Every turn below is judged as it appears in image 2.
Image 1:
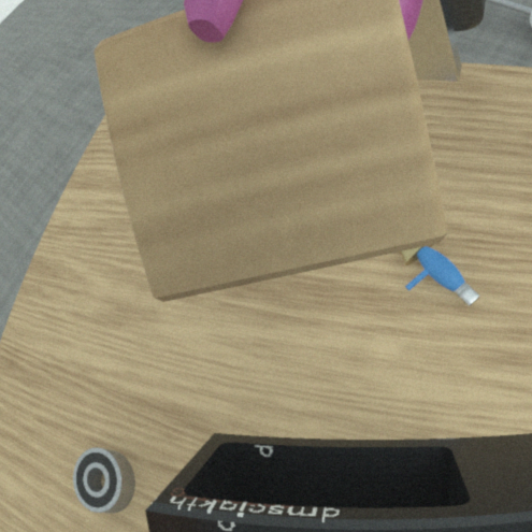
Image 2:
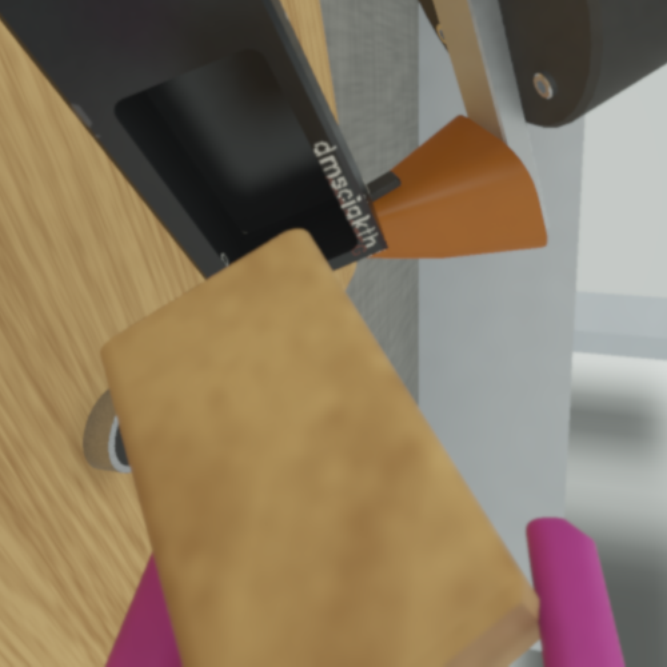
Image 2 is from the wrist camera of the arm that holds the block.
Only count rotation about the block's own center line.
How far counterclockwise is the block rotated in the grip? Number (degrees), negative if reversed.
+12.8
